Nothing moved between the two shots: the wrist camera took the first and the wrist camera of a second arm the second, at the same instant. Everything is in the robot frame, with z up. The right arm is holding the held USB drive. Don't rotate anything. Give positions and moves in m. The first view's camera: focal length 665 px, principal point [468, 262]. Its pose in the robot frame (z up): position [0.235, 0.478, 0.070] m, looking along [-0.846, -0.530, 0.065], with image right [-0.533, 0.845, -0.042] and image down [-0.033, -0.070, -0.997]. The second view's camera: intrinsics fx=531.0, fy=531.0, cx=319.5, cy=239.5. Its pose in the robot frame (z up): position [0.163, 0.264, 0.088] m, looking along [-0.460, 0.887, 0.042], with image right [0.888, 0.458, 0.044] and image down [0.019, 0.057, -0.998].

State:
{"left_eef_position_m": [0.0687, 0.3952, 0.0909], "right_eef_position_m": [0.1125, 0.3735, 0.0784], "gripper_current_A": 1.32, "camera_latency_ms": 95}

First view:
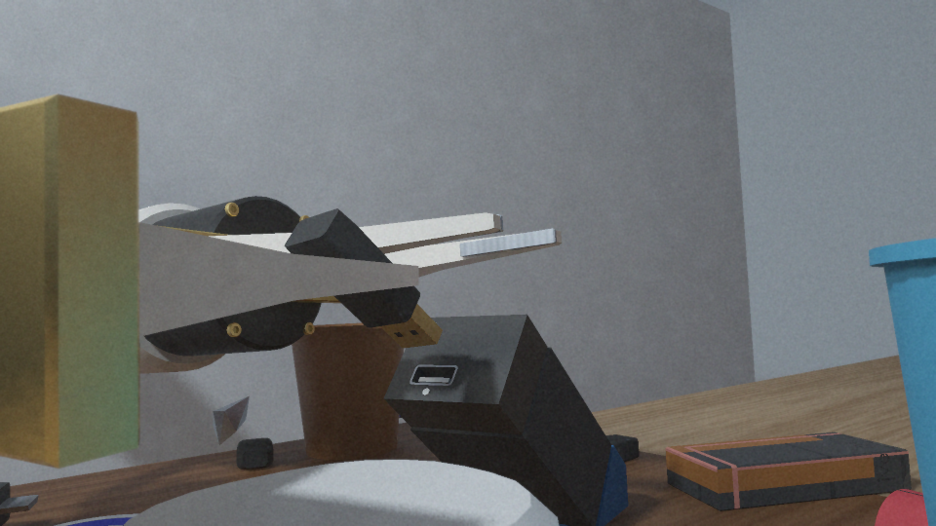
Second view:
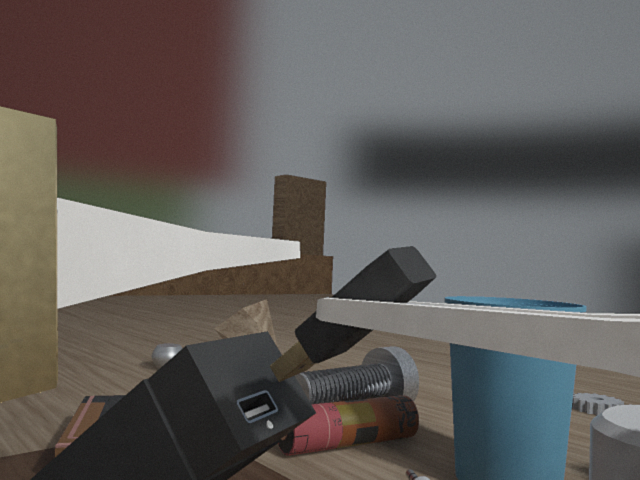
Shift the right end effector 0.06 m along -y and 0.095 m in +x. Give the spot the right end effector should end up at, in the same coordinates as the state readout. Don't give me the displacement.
[0.2075, 0.3135, 0.0784]

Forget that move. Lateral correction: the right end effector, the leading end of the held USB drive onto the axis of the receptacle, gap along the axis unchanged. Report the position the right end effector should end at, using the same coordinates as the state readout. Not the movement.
[0.1144, 0.3714, 0.0761]
